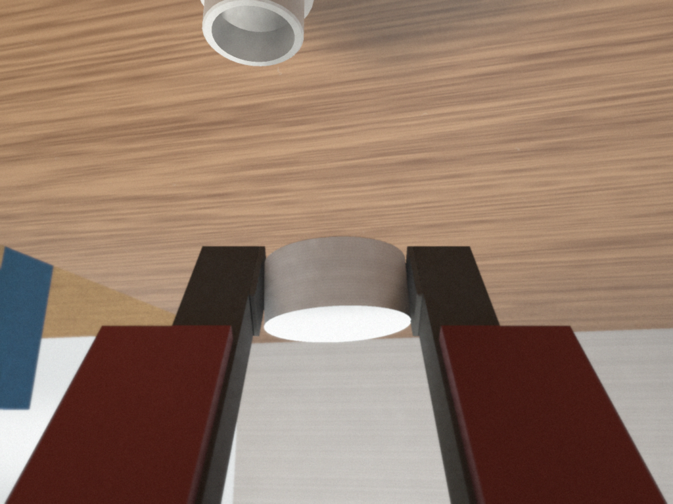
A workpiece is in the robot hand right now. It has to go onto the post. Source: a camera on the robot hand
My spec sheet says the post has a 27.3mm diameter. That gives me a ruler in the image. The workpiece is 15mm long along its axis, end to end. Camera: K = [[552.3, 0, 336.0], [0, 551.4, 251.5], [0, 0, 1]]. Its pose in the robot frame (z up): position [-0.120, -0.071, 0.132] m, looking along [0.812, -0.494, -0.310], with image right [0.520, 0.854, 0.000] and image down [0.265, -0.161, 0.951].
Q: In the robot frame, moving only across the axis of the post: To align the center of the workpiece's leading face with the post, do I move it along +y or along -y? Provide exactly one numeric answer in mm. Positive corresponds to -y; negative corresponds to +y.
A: +18.7

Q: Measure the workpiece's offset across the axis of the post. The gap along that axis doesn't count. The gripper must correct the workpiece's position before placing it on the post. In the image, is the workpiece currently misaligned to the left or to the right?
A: To the right

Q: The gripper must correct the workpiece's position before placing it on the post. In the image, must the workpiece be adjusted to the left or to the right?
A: To the left

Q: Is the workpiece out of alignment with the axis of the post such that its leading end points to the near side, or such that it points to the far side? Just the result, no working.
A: Far side

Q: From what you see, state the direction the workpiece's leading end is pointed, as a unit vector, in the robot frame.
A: [0.03, -0.07, -1.00]

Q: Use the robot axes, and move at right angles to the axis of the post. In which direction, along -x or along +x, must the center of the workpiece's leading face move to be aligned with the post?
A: -x

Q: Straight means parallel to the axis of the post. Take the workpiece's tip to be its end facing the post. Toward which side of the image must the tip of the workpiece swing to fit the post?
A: Right

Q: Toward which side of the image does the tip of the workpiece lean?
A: Left

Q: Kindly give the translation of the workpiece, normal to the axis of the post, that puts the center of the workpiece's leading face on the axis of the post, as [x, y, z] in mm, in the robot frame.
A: [-11.8, -18.7, 0.0]
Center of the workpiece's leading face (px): (334, 262)
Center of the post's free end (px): (253, 35)
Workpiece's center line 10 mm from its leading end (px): (336, 303)
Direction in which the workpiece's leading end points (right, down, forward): [-0.04, -0.93, 0.37]
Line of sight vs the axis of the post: 51°
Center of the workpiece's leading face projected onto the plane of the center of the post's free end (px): (335, 36)
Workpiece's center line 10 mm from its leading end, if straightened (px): (334, 304)
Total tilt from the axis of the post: 4°
